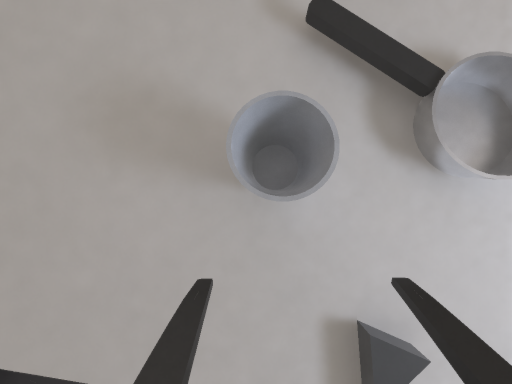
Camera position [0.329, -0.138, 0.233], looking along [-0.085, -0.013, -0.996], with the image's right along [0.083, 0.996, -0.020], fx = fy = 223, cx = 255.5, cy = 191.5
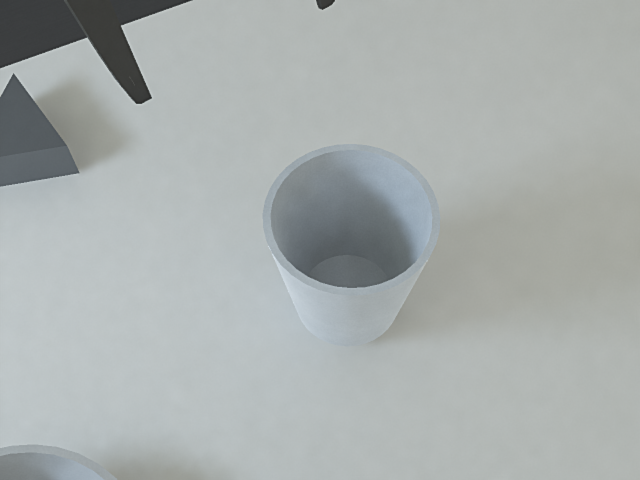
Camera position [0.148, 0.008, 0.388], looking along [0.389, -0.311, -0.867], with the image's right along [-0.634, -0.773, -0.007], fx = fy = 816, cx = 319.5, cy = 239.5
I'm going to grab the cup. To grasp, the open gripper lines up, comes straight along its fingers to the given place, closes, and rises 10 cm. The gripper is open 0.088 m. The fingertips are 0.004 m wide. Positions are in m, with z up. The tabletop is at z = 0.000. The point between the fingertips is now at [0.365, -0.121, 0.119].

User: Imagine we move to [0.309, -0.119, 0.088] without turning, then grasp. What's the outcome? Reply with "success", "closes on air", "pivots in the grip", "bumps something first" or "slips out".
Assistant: closes on air

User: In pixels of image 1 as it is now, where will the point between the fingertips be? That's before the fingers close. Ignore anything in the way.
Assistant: [287, 176]

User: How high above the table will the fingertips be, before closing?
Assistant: 0.088 m

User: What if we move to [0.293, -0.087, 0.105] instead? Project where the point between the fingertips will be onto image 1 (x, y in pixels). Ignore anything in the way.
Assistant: [342, 141]

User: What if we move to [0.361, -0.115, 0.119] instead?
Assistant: [311, 271]

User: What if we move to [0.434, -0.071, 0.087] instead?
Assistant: [384, 373]

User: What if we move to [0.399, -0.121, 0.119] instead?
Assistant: [308, 353]
